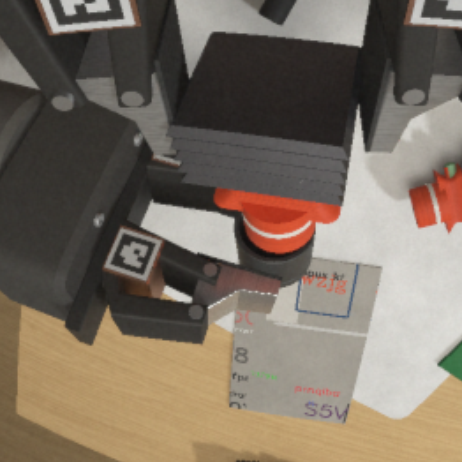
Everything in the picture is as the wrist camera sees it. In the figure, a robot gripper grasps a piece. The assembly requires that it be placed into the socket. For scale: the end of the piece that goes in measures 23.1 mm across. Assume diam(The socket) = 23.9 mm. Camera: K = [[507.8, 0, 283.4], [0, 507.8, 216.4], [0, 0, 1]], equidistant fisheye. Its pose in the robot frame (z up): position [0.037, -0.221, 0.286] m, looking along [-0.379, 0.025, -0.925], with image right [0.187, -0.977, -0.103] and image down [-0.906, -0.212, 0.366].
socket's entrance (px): x=274, y=225
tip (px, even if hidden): x=280, y=222
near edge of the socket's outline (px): x=274, y=258
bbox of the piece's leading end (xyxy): [246, 194, 314, 252]
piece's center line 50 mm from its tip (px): x=273, y=119
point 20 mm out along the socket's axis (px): x=274, y=194
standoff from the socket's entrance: 4.0 mm
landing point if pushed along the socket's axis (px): x=280, y=228
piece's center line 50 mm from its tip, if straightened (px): x=281, y=124
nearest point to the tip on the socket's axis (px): x=274, y=219
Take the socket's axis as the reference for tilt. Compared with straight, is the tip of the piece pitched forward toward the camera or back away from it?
The tip is pitched forward toward the camera.
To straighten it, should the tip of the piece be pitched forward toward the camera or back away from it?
The tip should be pitched back away from the camera.
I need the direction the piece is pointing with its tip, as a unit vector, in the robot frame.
[-0.78, -0.11, -0.61]
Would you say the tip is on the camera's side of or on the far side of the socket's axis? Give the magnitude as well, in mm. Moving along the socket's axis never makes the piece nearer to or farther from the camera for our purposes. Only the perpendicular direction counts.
camera's side, 1.0 mm
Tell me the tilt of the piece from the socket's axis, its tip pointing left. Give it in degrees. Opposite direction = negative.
-2
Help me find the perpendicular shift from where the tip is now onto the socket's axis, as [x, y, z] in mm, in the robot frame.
[0.3, 2.0, -0.5]
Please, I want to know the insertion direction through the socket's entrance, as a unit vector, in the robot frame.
[-0.77, -0.07, -0.63]
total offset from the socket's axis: 2.1 mm
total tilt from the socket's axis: 3°
